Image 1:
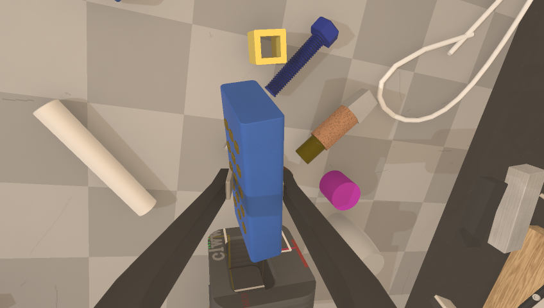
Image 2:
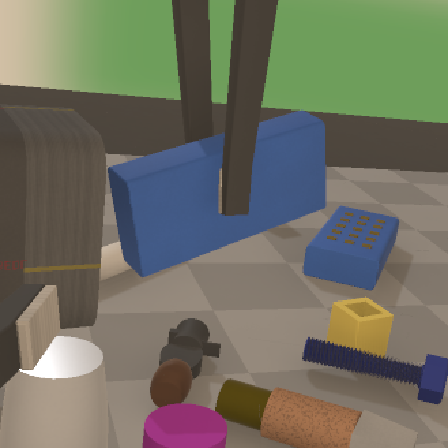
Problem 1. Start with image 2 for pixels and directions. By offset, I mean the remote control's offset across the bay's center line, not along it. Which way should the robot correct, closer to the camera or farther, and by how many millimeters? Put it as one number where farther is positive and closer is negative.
+4 mm
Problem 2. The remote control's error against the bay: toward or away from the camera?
Toward
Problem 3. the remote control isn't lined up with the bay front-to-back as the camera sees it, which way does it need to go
back, away from the camera
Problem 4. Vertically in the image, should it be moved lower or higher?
Higher
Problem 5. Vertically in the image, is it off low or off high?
Low
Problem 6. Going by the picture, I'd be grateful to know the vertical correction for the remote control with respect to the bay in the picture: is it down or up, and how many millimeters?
Up, 6 mm
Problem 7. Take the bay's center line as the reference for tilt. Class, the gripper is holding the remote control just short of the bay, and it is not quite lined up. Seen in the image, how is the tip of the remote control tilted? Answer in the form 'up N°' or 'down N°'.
down 17°
